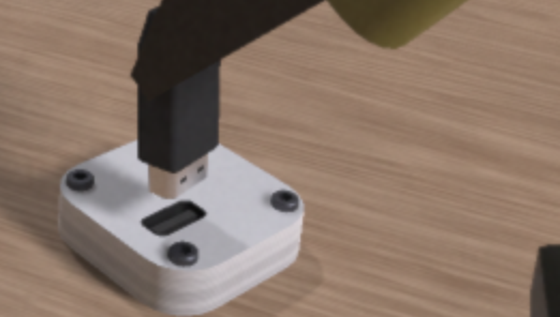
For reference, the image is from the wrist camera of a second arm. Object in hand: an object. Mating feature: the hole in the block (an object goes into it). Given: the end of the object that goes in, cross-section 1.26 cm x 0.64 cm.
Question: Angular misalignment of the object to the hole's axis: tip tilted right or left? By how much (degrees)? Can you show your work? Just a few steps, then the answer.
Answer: Tip at (178, 183)
10 mm back along its center line: (178, 134)
If it were straight, that would be at (182, 136)
The difference has a component of 3.9 px left
At about 5.38 px/mm, that's 3.9 / 5.38 = 0.7 mm
Its top leans asin(0.7 / 10) = 4° that way, so its tip points right
So: right, 4°
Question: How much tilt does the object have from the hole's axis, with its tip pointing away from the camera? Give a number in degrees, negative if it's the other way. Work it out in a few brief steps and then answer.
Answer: If it were straight, the object would be seen about 58° from end-on
It's seen about 62° from end-on
Its top leans 62 - 58 = 4° away from the camera, so its tip points toward the camera
So: -4
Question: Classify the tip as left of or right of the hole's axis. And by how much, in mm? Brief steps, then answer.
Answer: Tip at (178, 183), hole at (173, 217)
Gap along the axis ≈ 7.4 mm
Pushed straight in, it lands at (174, 217)
Its miss has a component of 1.0 px right
Scale that way ≈ 5.27 px/mm
Offset = 1.0 / 5.27 = 0.2 mm
So: right, 0.2 mm
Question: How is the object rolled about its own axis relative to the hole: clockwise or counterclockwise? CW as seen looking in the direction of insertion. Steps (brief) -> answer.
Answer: Across its tip, its midline runs from (164, 178) to (191, 188)
Matched to the hole, that would run from (166, 177) to (190, 189)
So it's rolled about 9° counterclockwise
So: counterclockwise
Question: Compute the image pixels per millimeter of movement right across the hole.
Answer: 5.3
